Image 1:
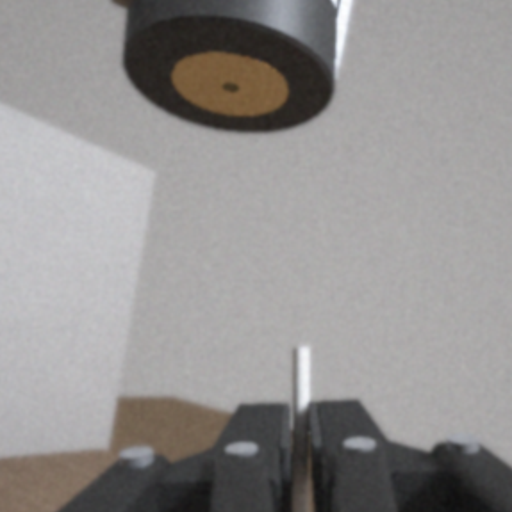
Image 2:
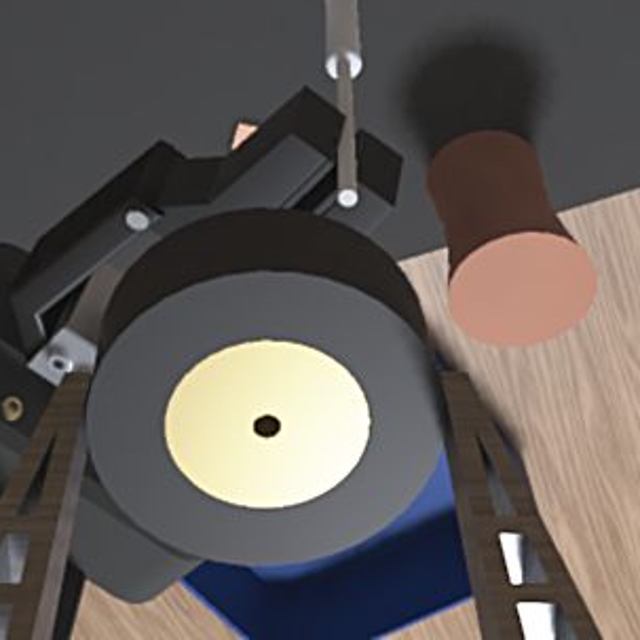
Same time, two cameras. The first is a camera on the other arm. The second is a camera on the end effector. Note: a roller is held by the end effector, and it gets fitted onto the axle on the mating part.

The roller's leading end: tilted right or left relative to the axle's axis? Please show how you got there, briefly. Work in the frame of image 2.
Leading end at [263, 348]
10 mm back along its center line: [265, 396]
If it were straight, that would be at [259, 396]
The difference has a component of 6.0 px right
At about 7.83 px/mm, that's 6.0 / 7.83 = 0.8 mm
Its rear end leans asin(0.8 / 10) = 5° that way, so its leading end points left
So: Left
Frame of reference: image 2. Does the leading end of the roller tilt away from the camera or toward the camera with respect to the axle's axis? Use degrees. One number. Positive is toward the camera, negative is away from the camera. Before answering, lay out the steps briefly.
Leading end at [263, 348]
10 mm back along its center line: [265, 396]
If it were straight, that would be at [259, 396]
The difference has a component of 0.4 px toward the camera
At about 6.43 px/mm, that's 0.4 / 6.43 = 0.1 mm
Its rear end leans asin(0.1 / 10) = 1° that way, so its leading end points away from the camera
So: -1
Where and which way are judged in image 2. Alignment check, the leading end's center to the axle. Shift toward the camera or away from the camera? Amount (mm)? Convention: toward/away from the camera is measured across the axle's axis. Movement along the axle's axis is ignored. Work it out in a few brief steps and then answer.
Image 2: leading end at [263, 348], axle at [347, 198]
Image 1: leading end at [230, 87], axle at [300, 347]
Let g be the gap along the axis, d the offset away from image 2's camera, and s the offset to the right in image 2
s ≈ -12.5 mm
In image 2 it looks 19.8 mm out along the axis: 0.5 g + 0.87 d + 0.05 s = 19.8
In image 1 it looks 55.6 mm out along the axis: 1.0 g + 0.03 d - 0.02 s = 55.6
Solving: g = 55.6 mm, d = -8.5 mm
So: Away, 8.5 mm
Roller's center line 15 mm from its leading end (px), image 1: [235, 22]
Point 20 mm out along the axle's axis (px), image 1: [300, 253]
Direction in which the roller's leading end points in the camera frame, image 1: [-0.06, 0.99, -0.11]
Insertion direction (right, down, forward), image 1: [0.00, 1.00, -0.06]
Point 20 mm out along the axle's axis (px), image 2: [349, 258]
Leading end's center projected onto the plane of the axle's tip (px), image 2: [279, 155]
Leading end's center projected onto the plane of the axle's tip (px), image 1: [228, 347]
